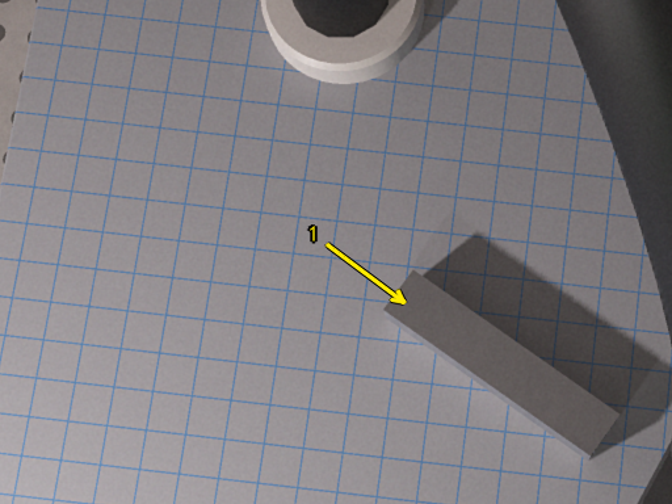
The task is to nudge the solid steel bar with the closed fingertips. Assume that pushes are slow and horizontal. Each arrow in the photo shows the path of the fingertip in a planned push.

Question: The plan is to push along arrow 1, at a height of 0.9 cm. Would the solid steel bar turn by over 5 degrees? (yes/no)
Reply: no
